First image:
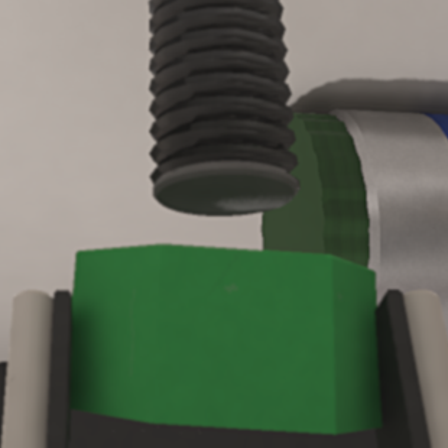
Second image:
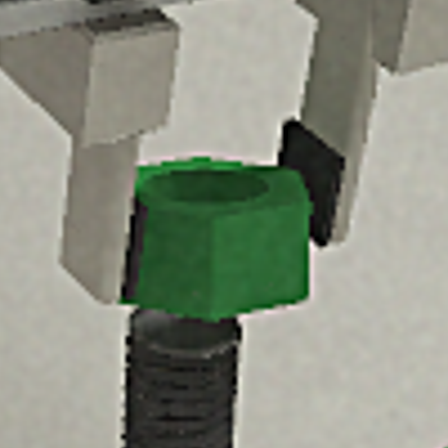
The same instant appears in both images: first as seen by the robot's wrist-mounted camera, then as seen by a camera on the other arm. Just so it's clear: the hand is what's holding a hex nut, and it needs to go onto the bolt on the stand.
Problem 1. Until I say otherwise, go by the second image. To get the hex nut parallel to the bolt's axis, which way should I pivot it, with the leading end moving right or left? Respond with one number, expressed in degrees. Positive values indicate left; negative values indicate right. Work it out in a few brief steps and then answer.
Leading end at (204, 283)
10 mm back along its center line: (204, 226)
If it were straight, that would be at (207, 230)
The difference has a component of 3.1 px left
At about 6.13 px/mm, that's 3.1 / 6.13 = 0.5 mm
Its rear end leans asin(0.5 / 10) = 3° that way, so its leading end points right
Answer: 3

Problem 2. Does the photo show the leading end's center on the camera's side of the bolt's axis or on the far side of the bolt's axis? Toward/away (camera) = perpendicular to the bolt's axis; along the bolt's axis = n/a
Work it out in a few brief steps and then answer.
The second image: leading end at (204, 283), bolt at (184, 321)
The first image: leading end at (226, 260), bolt at (225, 196)
Let g be the gap along the axis, d the offset away from the second image's camera, and s the offset to the right in the second image
s ≈ 2.9 mm
In the second image it looks 6.4 mm out along the axis: 0.87 g + 0.49 d = 6.4
In the first image it looks -0.3 mm across the axis (right is positive): -0.68 d - 0.73 s = -0.3
Solving: g = 8.9 mm, d = -2.7 mm
Answer: camera's side

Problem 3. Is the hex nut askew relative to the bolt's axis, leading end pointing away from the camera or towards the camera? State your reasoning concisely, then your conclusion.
If it were straight, the hex nut would be seen about 61° from end-on
It's seen about 71° from end-on
Its rear end leans 71 - 61 = 10° away from the camera, so its leading end points towards the camera
Answer: towards
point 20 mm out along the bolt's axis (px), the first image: (234, 364)
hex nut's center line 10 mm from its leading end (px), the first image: (224, 350)
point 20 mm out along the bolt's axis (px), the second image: (191, 216)
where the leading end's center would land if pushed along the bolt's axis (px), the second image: (201, 330)
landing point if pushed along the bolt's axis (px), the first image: (222, 187)

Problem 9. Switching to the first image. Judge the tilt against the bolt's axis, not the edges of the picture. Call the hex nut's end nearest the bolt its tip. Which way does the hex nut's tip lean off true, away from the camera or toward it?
Toward

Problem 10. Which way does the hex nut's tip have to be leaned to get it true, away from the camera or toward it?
Away

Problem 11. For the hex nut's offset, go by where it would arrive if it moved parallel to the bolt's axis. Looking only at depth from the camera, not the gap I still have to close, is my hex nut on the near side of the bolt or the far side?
It's on the near side.

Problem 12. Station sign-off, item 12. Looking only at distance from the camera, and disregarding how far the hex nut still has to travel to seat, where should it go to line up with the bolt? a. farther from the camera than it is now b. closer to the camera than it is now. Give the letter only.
a
